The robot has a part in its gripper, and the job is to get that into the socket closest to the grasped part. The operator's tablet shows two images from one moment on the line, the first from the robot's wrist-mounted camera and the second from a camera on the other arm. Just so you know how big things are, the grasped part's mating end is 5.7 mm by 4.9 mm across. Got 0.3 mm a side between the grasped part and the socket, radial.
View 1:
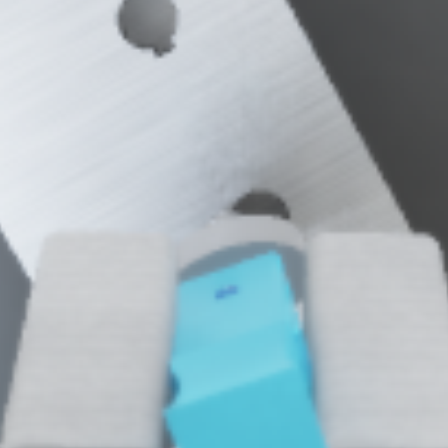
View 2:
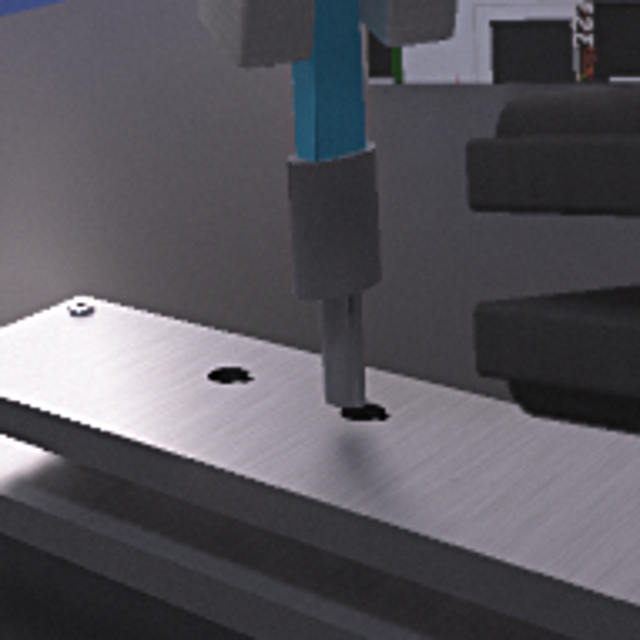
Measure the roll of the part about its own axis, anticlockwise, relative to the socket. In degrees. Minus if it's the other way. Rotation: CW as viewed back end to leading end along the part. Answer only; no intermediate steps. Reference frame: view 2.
-10
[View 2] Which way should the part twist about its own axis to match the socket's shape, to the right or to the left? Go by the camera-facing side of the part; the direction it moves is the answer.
Right
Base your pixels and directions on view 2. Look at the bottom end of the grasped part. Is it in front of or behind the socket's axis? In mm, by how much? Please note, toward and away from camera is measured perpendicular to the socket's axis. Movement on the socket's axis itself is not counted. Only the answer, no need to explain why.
In front, 2 mm
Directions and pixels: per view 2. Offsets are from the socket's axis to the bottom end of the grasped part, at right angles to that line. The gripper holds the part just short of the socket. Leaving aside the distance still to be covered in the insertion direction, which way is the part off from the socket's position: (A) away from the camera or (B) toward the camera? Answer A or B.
B
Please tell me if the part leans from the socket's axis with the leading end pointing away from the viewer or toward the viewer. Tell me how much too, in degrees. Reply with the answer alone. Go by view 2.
Toward, 1°
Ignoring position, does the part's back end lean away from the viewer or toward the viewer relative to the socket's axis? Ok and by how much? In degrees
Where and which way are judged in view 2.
Away, 1°
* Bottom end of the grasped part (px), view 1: (228,237)
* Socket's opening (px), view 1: (260,220)
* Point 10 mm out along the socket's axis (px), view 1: (262,236)
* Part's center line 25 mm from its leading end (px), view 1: (232,279)
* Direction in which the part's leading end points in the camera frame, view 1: [-0.04, -0.17, 0.98]
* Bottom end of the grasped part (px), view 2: (344,400)
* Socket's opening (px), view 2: (363,412)
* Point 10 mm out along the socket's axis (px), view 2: (359,336)
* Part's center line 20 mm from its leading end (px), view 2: (336,243)
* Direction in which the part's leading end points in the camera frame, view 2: [0.07, 0.99, 0.14]
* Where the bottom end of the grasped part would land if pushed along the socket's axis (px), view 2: (345,420)
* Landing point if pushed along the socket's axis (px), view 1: (228,233)
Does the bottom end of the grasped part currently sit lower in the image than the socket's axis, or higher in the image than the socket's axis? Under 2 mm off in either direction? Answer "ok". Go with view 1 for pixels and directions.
ok
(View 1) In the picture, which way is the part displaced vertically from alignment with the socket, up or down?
Down
